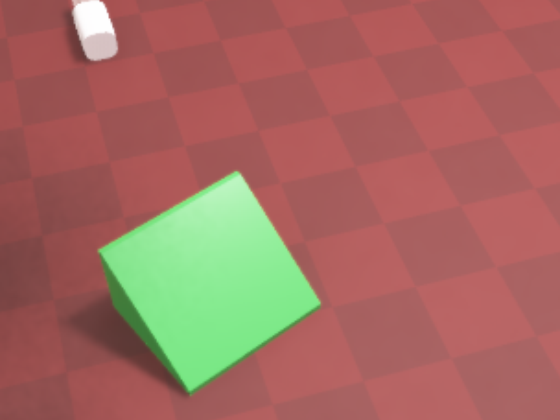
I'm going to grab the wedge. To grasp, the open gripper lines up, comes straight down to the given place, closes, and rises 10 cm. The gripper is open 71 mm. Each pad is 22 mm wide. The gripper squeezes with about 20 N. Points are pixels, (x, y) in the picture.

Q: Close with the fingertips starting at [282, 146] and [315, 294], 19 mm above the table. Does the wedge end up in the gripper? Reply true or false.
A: false
